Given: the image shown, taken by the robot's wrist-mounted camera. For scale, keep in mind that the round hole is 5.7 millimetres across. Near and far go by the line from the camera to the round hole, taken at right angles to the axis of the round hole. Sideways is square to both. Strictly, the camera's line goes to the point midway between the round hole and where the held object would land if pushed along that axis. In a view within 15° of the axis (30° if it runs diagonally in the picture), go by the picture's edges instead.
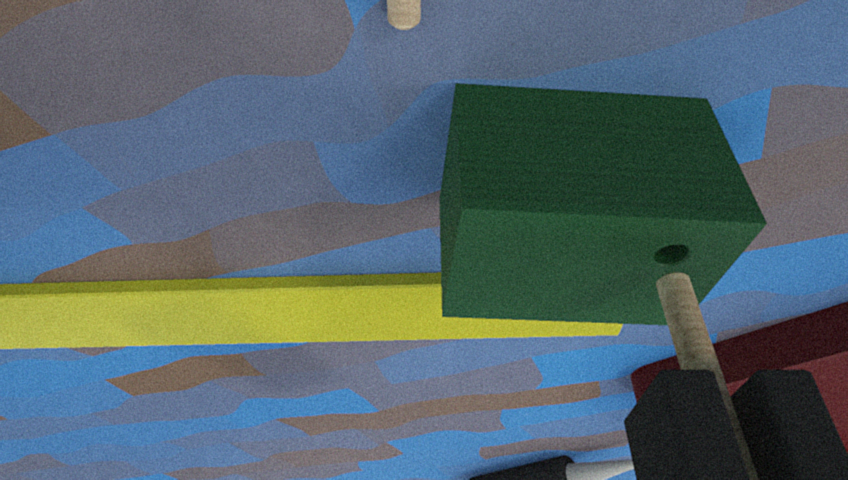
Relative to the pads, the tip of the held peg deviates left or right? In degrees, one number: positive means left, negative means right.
0
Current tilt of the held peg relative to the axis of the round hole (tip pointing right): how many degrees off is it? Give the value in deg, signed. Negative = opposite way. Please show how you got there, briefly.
Tip at (671, 277)
10 mm back along its center line: (687, 329)
If it were straight, that would be at (687, 329)
The difference has a component of 0.0 px left
At about 6.72 px/mm, that's 0.0 / 6.72 = 0.0 mm
Its back end leans asin(0.0 / 10) = 0° that way
Answer: 0
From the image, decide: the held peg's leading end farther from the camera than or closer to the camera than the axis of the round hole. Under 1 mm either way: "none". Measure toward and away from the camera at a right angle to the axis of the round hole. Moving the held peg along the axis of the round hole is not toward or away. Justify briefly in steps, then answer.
Tip at (671, 277), round hole at (671, 255)
Gap along the axis ≈ 3.0 mm
Pushed straight in, it lands at (666, 263)
Its miss has a component of 6.0 px farther from the camera
Scale that way ≈ 3.2 px/mm
Offset = 6.0 / 3.2 = 1.9 mm
Answer: Farther
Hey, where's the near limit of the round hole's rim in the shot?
(668, 246)
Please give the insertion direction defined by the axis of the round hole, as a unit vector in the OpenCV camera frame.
[0.00, -0.78, 0.62]
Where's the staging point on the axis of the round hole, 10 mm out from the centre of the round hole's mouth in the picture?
(688, 305)
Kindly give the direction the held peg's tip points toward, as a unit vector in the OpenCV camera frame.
[0.00, -0.78, 0.62]
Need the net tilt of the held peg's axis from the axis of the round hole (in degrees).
0
